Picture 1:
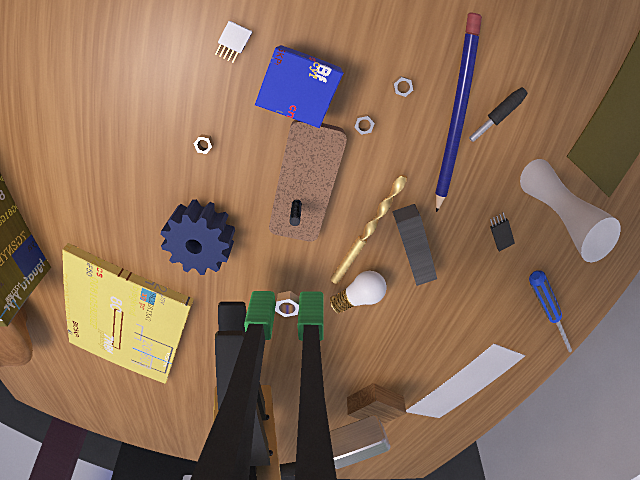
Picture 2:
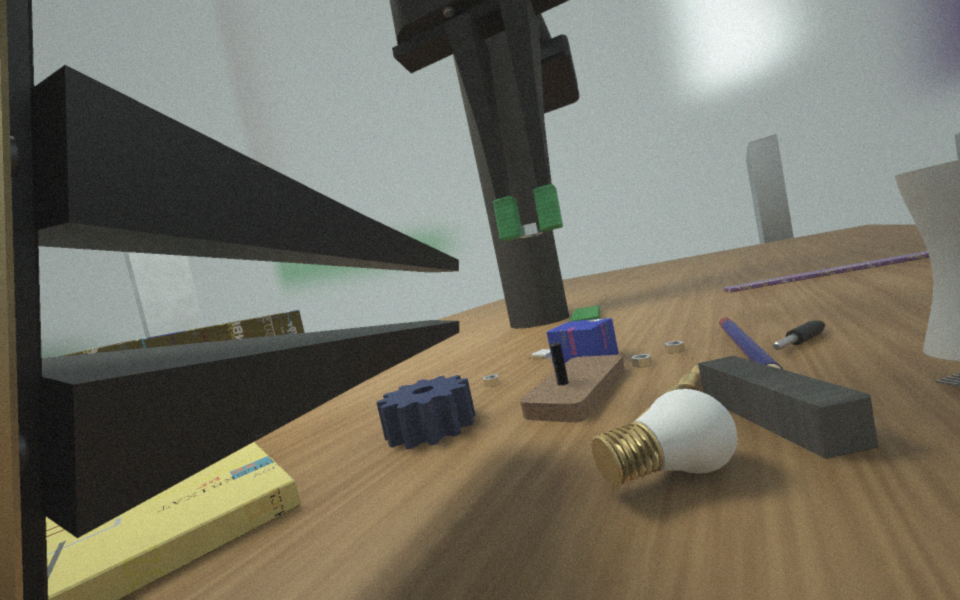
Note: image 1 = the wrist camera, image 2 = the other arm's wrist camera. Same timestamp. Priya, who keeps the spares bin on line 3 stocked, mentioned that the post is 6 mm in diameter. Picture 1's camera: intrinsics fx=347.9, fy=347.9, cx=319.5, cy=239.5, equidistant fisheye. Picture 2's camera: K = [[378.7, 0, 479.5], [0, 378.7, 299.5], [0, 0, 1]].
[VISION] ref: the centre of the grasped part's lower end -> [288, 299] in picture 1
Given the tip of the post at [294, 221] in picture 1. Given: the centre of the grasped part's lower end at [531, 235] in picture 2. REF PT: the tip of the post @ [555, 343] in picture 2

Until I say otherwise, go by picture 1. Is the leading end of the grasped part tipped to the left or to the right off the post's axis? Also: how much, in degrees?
0.0°
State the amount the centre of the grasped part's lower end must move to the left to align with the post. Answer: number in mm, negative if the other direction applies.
+1
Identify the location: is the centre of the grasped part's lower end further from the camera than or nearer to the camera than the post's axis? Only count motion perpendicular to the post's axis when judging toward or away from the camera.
further
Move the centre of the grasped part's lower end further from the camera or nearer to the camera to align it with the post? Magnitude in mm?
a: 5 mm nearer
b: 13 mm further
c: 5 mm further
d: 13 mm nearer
a
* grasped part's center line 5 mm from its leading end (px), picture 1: [287, 308]
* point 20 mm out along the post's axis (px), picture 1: [292, 243]
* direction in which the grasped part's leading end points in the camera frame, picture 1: [0.00, -0.57, 0.82]
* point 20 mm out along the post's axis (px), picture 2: [547, 304]
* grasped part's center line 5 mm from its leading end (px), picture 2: [529, 225]
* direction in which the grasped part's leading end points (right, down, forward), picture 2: [0.21, 0.98, 0.06]
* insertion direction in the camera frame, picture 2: [0.21, 0.98, 0.06]
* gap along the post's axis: 54 mm
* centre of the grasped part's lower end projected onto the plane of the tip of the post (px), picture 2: [553, 346]
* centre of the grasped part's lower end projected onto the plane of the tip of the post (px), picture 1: [295, 229]
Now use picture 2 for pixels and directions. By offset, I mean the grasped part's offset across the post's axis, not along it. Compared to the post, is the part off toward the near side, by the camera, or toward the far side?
Toward the near side, 5 mm.
